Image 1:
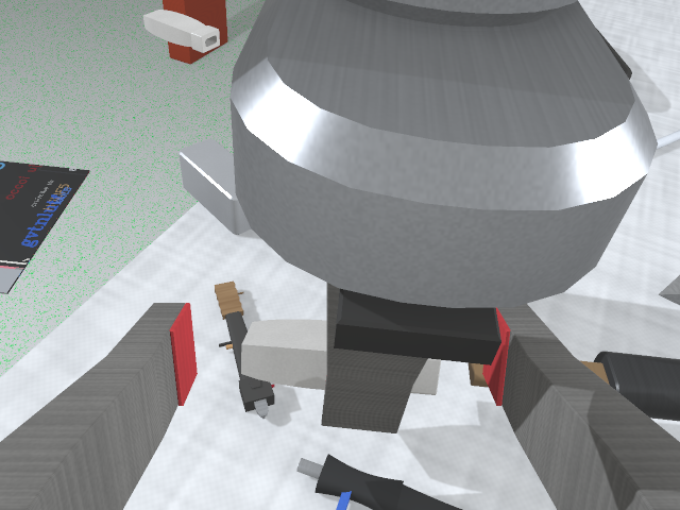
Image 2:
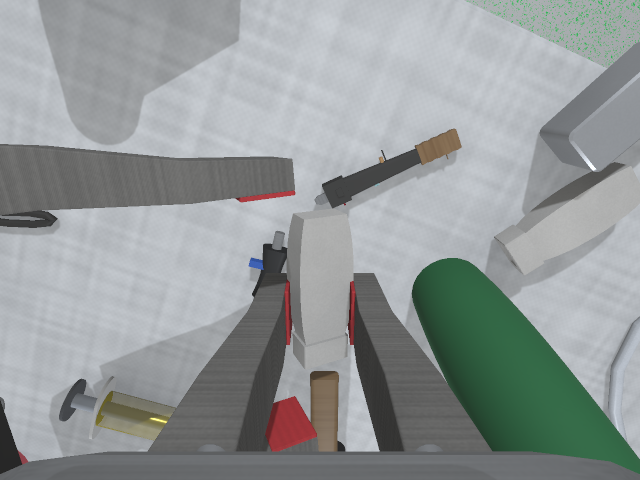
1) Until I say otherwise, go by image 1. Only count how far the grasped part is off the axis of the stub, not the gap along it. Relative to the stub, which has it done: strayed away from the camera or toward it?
toward
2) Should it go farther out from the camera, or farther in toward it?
Farther out from the camera, 3 mm.
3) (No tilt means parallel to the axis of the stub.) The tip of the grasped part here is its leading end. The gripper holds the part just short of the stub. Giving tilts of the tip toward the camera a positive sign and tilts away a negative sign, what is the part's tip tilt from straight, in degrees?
+2°
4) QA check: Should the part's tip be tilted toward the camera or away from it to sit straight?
The tip should be tilted 2° away from the camera.
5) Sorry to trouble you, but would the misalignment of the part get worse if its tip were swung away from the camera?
No
